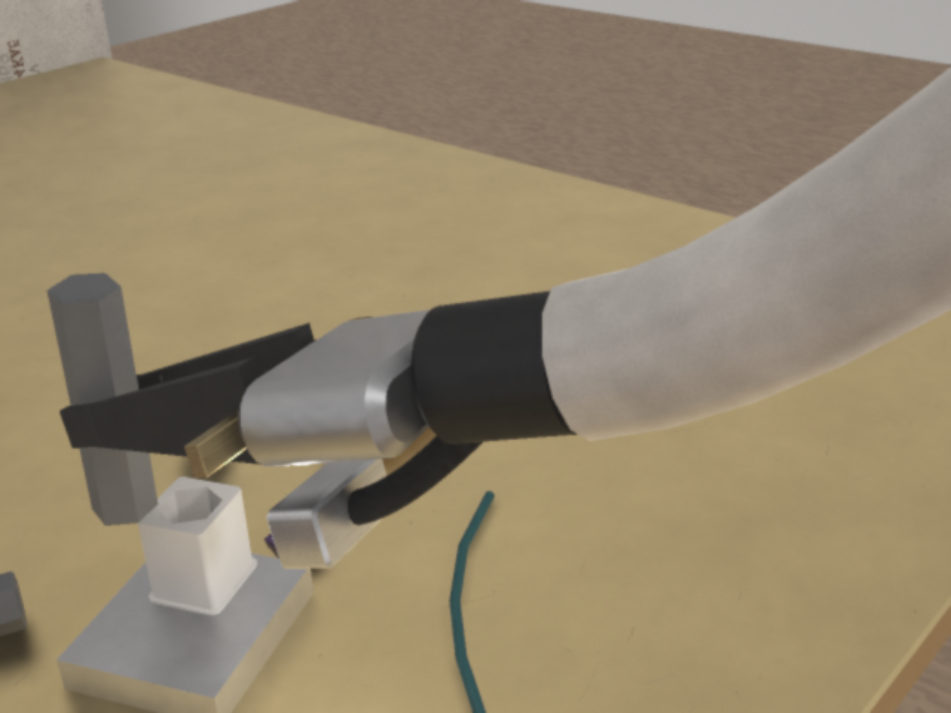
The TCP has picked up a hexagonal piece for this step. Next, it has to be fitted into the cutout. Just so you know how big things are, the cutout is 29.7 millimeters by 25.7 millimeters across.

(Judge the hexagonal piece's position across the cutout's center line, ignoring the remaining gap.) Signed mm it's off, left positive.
27.5 mm
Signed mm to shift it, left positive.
-27.5 mm
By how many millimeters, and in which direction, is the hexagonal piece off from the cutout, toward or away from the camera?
8.5 mm toward the camera
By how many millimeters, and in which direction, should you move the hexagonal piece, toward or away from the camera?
8.5 mm away from the camera
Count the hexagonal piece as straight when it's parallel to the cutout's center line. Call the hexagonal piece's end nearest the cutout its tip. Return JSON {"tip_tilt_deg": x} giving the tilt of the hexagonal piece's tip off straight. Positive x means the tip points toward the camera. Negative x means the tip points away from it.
{"tip_tilt_deg": -2}
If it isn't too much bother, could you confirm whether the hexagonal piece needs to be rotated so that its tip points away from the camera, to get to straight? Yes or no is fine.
No
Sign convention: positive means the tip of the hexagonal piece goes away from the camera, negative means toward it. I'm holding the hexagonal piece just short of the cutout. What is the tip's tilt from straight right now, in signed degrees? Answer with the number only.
2
